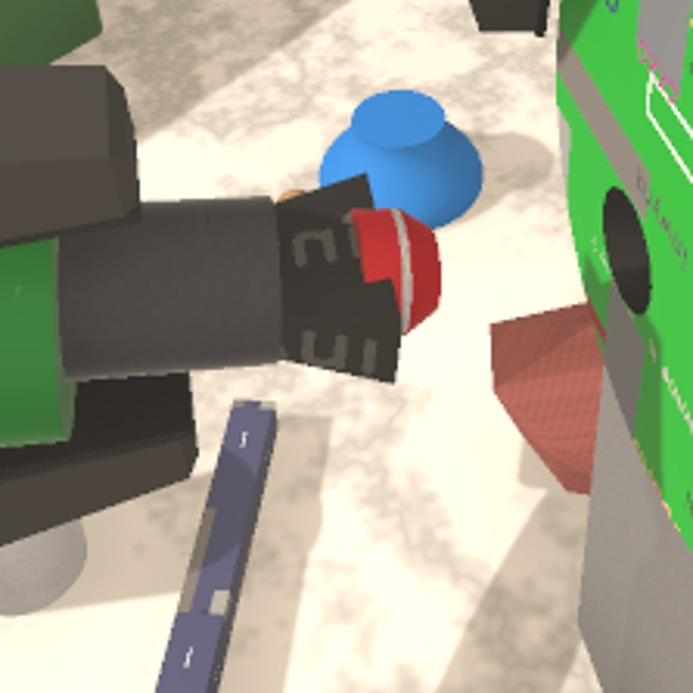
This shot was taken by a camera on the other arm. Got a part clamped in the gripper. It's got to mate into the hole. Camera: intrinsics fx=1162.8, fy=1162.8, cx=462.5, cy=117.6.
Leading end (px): (431, 269)
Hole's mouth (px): (626, 250)
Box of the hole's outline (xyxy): [602, 186, 651, 315]
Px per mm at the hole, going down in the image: 8.3
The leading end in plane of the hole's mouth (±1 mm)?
No
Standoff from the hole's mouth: 23.8 mm
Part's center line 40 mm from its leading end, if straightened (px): (80, 338)
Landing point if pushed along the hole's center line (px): (621, 232)
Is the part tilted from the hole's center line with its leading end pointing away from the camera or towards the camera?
Away
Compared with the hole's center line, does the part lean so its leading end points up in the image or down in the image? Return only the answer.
Down
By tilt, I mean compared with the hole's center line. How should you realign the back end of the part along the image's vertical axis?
Tilt it down
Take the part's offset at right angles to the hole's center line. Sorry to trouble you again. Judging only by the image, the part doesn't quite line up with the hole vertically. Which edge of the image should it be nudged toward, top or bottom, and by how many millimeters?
Bottom, 2.3 mm
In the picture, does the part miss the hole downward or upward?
It misses upward in the picture.
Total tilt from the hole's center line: 8°
